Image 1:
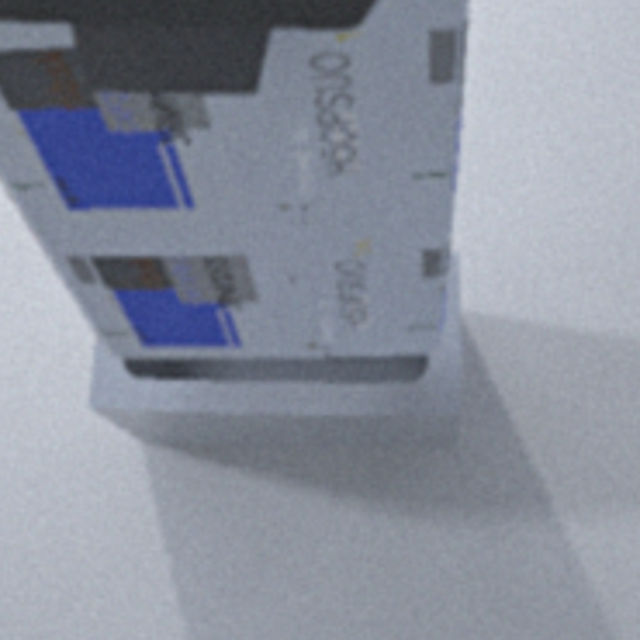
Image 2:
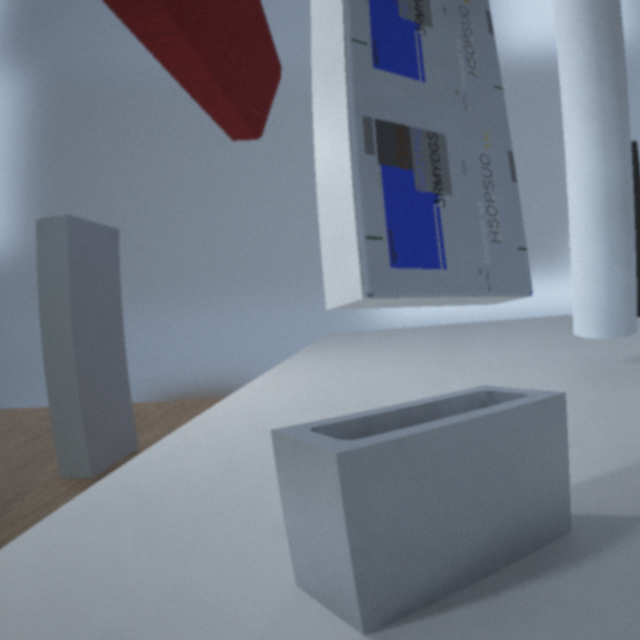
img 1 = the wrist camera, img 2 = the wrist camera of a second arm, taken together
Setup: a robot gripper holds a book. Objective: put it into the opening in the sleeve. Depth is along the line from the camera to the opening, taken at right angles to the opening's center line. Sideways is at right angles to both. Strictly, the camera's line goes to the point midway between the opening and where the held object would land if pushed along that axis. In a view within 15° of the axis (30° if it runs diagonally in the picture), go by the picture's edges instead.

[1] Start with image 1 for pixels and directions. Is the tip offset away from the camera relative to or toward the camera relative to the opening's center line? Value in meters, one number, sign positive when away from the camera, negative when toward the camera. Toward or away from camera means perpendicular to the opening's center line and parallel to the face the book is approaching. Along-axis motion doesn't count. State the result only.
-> -0.0057
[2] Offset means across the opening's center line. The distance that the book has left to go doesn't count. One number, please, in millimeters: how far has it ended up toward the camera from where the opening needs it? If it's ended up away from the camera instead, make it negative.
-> +5.7 mm
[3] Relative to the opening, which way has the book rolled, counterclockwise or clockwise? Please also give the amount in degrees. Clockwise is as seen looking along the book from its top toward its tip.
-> counterclockwise, 2°
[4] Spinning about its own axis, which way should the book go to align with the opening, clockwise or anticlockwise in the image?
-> It should go clockwise.
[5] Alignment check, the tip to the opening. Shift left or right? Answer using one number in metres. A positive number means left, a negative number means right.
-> +0.0016
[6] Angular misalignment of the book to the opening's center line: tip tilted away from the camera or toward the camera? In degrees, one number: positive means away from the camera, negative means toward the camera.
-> -5
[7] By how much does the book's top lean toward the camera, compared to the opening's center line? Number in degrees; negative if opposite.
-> -5
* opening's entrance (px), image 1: (274, 332)
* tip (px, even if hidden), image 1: (273, 314)
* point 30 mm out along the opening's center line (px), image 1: (252, 294)
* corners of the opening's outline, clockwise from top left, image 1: (130, 282), (428, 282), (428, 382), (121, 378)
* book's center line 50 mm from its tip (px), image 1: (242, 188)
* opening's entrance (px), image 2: (427, 411)
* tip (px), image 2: (440, 302)
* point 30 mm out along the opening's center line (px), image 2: (419, 304)
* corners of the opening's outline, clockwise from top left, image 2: (304, 428), (484, 389), (534, 394), (346, 442)
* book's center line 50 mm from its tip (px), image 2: (421, 133)
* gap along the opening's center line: 0.0303 m
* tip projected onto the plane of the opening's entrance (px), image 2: (448, 410)
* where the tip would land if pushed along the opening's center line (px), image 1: (293, 351)
